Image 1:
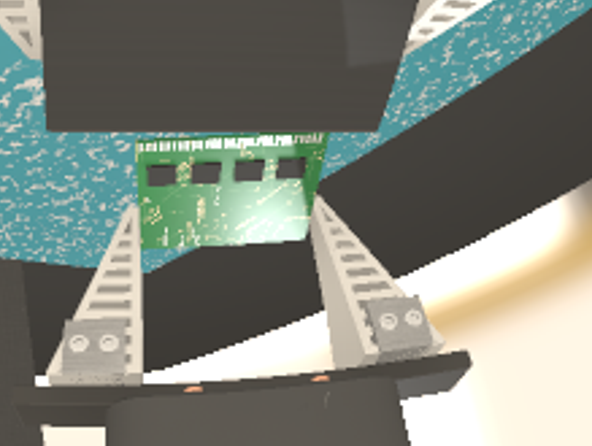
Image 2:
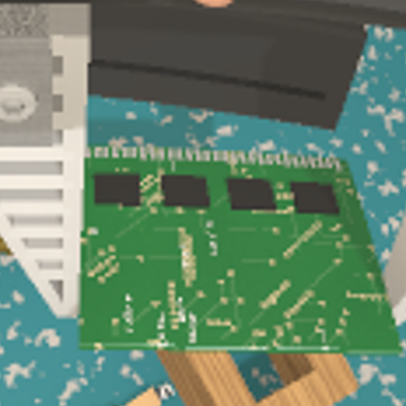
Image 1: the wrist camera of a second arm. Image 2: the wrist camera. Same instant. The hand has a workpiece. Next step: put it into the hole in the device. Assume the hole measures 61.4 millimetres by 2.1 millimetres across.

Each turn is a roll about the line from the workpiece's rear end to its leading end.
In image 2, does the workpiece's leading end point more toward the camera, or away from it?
away
